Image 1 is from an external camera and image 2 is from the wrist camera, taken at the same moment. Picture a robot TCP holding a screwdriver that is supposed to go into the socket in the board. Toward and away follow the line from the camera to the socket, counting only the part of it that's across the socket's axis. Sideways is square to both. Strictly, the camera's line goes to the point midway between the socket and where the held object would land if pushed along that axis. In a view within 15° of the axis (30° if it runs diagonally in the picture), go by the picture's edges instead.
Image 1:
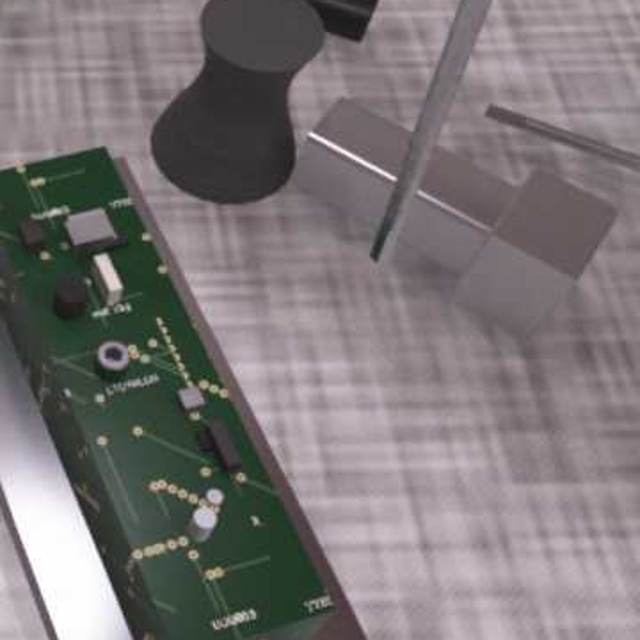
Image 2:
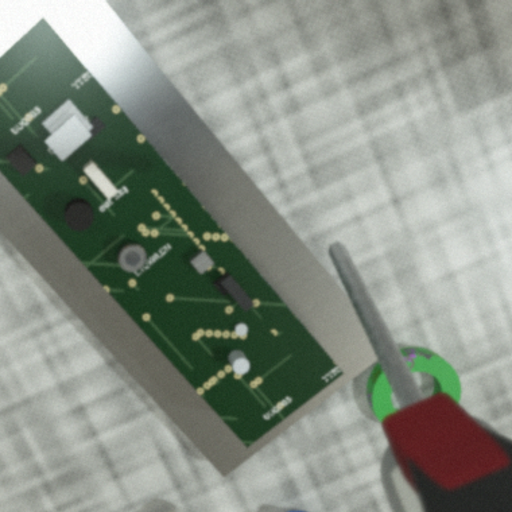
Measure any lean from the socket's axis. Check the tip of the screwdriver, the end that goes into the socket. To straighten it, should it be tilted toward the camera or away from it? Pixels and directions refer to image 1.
Toward the camera
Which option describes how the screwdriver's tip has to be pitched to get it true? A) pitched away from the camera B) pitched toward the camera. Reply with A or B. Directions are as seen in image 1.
B
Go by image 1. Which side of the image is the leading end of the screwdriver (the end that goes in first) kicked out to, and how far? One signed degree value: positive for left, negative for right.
-6°
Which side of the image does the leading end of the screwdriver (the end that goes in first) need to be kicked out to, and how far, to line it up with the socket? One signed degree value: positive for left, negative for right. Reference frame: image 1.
6°
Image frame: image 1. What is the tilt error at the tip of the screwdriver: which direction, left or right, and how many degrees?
Right, 6°
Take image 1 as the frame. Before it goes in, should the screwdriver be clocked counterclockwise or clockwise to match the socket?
counterclockwise
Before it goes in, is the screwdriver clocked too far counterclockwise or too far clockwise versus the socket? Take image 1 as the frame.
clockwise
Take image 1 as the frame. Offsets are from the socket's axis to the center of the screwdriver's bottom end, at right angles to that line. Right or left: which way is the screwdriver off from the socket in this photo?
It's off to the right.
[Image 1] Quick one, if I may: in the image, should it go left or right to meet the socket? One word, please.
left
